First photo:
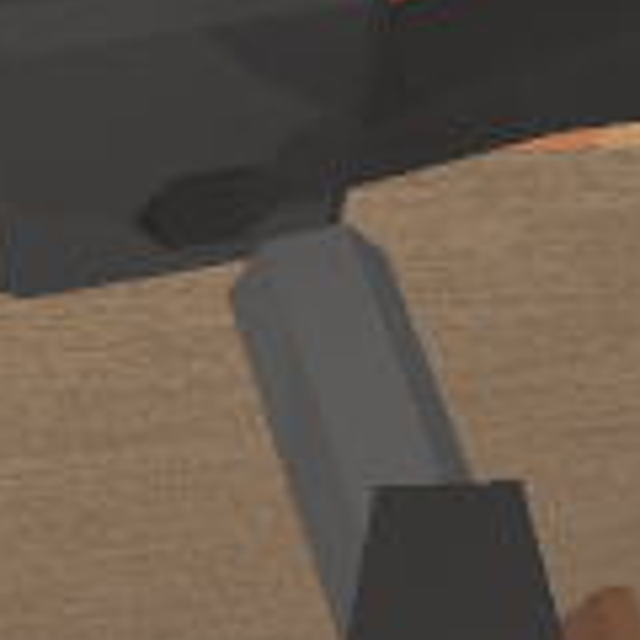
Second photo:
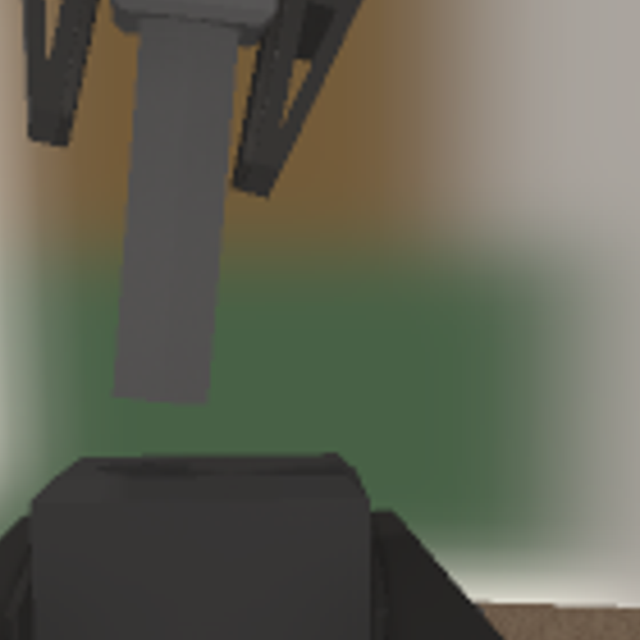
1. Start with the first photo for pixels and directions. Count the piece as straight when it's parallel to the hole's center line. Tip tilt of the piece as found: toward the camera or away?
As found, the tip is tilted 5.9° away from the camera.

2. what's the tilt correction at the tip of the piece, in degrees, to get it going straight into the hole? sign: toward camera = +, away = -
+5.9°

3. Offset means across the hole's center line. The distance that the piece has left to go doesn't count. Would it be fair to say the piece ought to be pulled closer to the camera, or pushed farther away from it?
pushed

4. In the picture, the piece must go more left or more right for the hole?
More left

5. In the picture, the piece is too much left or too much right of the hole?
Too much right

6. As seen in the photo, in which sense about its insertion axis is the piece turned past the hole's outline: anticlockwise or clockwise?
anticlockwise

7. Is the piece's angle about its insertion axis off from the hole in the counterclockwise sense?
Yes.
